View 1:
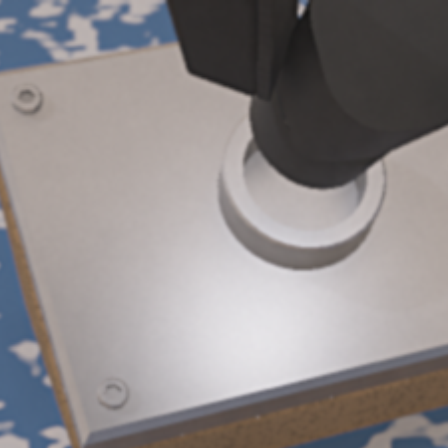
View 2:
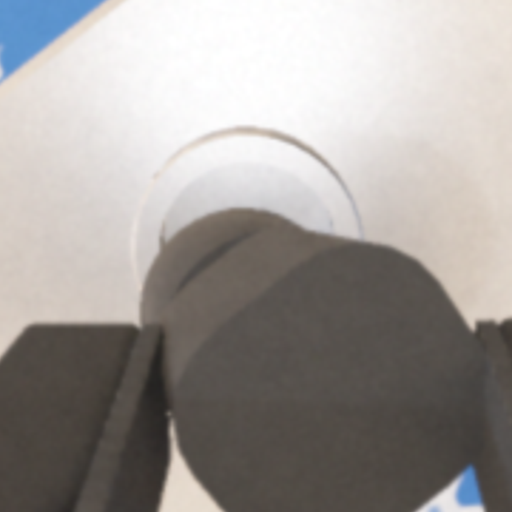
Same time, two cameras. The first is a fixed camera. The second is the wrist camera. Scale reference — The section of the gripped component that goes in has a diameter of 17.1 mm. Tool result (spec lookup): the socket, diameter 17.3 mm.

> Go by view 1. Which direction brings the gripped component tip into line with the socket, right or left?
Right

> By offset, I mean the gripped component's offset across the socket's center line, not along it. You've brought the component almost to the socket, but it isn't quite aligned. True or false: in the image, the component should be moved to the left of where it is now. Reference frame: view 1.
False

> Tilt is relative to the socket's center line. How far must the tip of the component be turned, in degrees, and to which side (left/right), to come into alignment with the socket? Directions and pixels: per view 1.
13 degrees, right

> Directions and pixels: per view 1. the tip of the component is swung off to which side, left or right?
left

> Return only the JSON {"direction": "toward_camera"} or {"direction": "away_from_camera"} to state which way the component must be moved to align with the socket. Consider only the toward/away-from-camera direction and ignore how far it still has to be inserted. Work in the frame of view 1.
{"direction": "away_from_camera"}

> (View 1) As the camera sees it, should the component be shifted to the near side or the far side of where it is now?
the far side

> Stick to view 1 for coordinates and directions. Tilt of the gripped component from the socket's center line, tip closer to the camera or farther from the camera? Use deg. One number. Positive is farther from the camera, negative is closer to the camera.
+3
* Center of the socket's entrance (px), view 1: (305,171)
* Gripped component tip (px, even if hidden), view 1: (312,125)
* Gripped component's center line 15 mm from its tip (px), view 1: (355,85)
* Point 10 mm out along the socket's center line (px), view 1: (315,140)
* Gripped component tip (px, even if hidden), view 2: (238,307)
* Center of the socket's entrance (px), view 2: (248,252)
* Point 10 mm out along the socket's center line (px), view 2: (248,270)
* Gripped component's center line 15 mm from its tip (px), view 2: (285,354)
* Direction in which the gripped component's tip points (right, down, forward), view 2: [-0.28, -0.33, 0.90]
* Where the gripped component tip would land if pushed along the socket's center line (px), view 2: (239,270)
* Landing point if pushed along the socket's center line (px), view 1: (295,180)

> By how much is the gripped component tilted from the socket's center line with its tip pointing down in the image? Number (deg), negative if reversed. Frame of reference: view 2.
-2
